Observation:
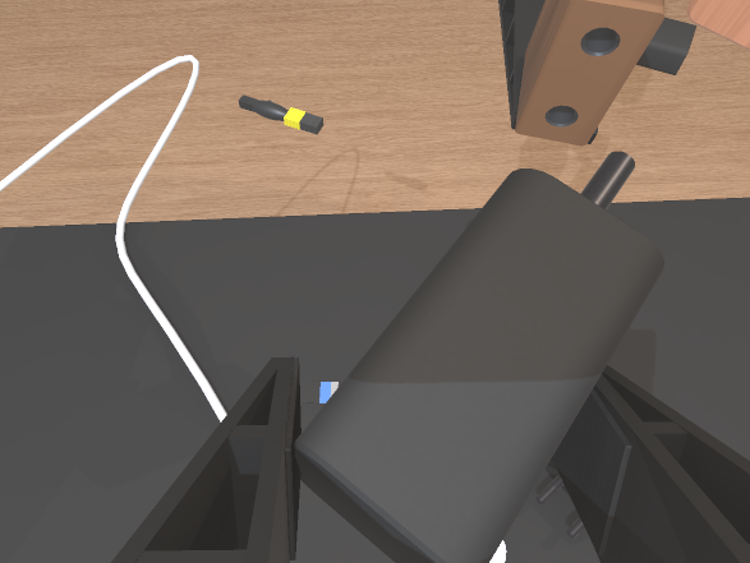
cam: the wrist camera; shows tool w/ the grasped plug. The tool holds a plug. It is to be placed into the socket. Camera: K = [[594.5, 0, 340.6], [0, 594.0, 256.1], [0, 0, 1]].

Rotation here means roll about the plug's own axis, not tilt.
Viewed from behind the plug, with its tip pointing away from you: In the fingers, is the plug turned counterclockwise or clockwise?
clockwise

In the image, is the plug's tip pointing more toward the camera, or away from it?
away
